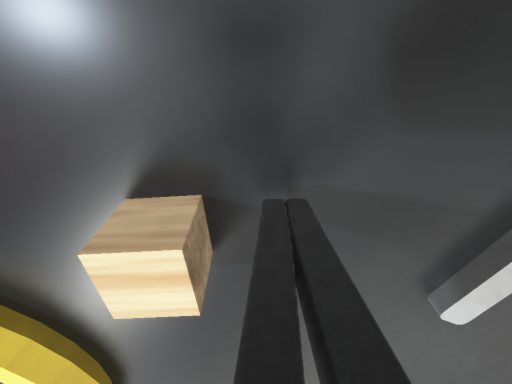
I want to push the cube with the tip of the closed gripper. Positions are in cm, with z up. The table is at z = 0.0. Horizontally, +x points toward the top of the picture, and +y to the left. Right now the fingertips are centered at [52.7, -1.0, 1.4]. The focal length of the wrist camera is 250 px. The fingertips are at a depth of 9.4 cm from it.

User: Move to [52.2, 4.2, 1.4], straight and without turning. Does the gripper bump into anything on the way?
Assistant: Yes.
